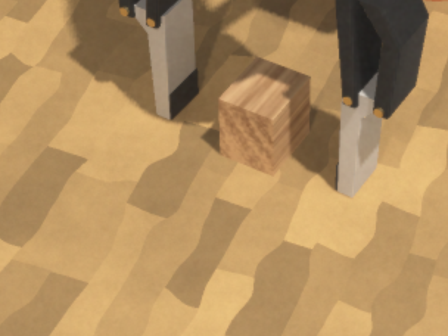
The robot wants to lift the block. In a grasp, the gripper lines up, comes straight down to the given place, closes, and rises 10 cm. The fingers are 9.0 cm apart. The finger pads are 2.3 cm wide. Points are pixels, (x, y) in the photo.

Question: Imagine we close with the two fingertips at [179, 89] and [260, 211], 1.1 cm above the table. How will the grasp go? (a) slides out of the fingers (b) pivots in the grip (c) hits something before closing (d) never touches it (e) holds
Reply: a
